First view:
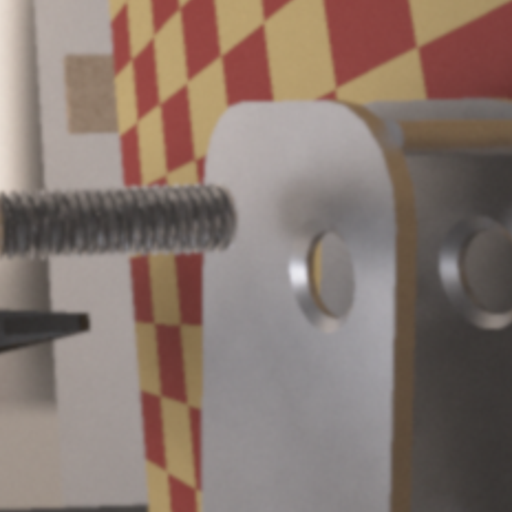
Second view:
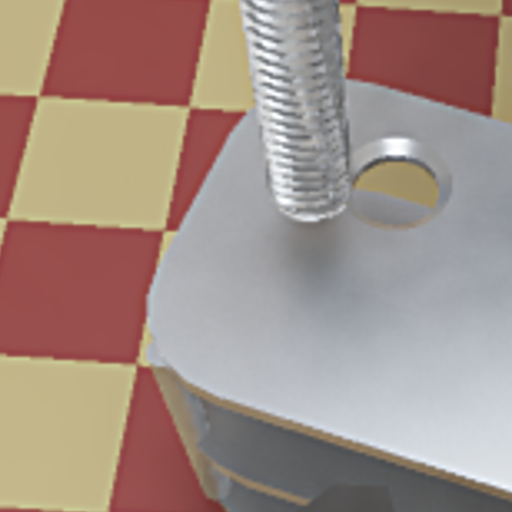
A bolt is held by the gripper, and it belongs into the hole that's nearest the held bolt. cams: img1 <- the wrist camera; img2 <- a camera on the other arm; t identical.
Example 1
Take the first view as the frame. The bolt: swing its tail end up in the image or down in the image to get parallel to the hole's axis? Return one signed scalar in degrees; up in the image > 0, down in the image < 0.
1
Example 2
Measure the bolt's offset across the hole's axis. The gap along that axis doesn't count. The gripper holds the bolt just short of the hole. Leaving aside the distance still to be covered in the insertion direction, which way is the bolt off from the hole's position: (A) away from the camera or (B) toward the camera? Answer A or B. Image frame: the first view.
A
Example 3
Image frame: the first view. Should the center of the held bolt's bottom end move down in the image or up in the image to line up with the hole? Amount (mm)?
9.6 mm down
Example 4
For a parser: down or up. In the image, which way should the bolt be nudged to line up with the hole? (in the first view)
down
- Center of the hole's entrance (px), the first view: [320, 274]
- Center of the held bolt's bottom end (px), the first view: [222, 217]
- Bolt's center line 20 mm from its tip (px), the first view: [109, 221]
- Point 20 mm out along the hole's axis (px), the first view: [194, 277]
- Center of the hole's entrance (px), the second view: [395, 183]
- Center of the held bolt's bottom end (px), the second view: [311, 190]
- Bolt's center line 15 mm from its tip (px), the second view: [302, 110]
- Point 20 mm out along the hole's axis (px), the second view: [388, 85]
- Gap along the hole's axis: 9.8 mm
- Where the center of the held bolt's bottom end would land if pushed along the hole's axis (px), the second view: [318, 234]
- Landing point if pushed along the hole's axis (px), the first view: [278, 216]
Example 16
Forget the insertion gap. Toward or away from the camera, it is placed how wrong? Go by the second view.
Too much toward the camera
